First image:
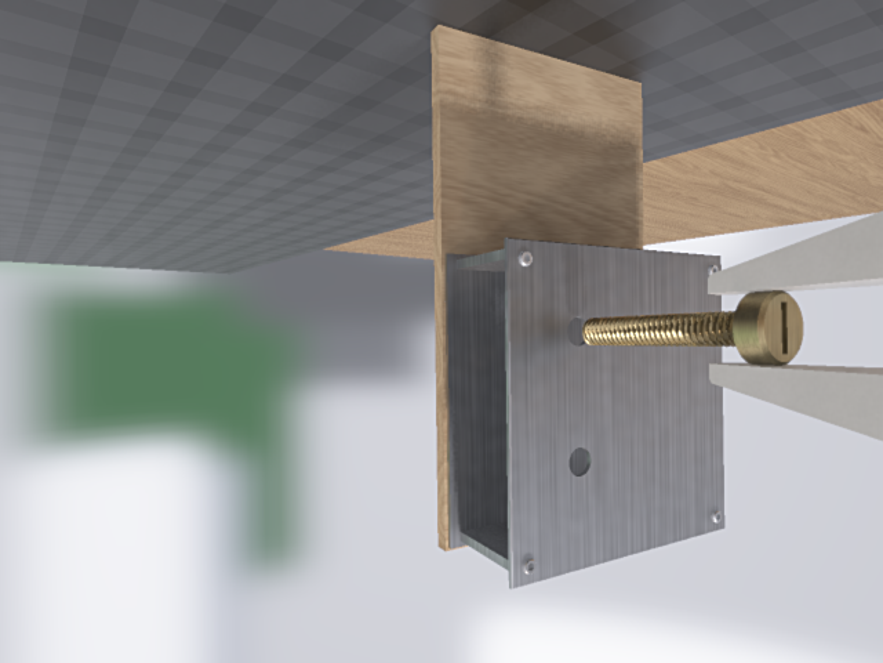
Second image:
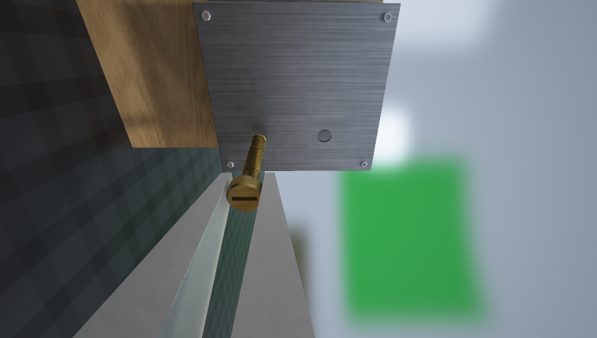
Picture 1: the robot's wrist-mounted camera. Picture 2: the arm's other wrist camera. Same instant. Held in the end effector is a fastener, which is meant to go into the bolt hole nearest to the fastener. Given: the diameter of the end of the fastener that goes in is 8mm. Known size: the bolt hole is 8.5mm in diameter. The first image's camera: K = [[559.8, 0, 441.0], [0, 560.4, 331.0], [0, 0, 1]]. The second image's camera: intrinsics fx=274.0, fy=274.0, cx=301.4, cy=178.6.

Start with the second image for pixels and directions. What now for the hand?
It's lined up and straight, so slide it straight in.
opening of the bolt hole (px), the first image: [578, 331]
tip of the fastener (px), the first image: [591, 331]
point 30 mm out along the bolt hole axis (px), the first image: [664, 330]
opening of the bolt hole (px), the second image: [260, 136]
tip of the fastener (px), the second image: [259, 140]
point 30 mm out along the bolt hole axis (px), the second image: [254, 162]
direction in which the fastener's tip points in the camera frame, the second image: [-0.01, -0.57, 0.82]
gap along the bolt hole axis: 5.4 mm
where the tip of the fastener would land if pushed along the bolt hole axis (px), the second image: [260, 136]
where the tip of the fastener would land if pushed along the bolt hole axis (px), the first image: [578, 331]
